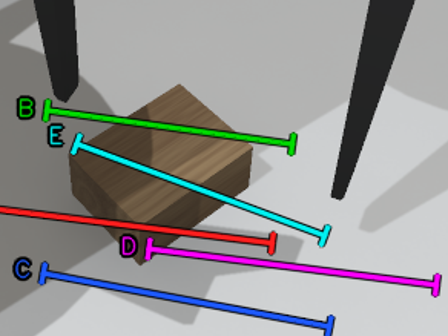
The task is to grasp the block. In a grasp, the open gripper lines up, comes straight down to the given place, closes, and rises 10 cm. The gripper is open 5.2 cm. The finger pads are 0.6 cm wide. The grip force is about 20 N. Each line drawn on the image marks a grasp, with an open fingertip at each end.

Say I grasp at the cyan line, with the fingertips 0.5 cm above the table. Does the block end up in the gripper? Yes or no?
Yes
